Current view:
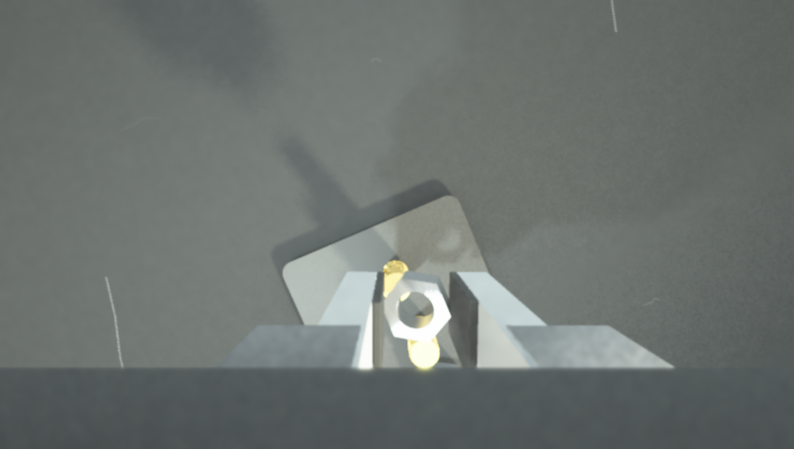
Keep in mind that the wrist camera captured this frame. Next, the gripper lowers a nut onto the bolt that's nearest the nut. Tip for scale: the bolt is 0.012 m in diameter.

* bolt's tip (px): [395, 287]
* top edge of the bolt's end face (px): [395, 272]
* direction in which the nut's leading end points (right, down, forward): [0.18, -0.13, 0.98]
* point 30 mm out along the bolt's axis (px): [396, 308]
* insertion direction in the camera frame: [-0.01, -0.06, 1.00]
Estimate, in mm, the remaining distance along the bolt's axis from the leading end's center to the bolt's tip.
Unclear when looking along the axis: roughly 17 to 33 mm. A side view would settle it.
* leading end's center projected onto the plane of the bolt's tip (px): [415, 287]
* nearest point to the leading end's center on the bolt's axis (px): [396, 299]
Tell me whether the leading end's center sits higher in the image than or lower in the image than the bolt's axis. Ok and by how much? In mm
0.2 mm lower
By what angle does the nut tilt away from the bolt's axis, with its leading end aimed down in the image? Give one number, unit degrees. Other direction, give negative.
-4
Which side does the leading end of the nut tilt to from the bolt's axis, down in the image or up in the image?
up
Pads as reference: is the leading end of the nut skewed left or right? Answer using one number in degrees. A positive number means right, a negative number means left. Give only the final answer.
11
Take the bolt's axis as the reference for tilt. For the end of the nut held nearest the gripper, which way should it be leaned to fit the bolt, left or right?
right
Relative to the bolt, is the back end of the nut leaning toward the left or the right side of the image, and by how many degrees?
Toward the left side, 11 degrees
